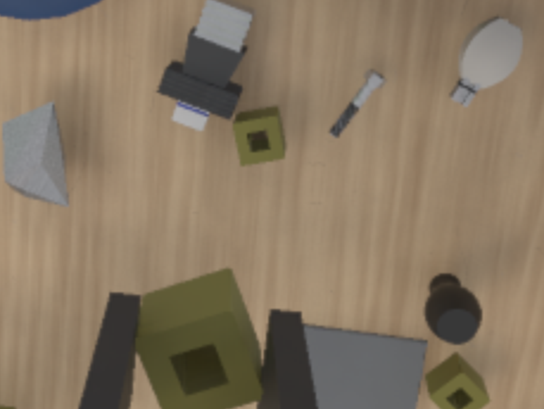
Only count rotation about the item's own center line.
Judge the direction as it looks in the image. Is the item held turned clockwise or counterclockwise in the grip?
Counterclockwise

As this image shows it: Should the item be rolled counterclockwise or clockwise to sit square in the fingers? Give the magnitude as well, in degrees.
Clockwise, 25 degrees
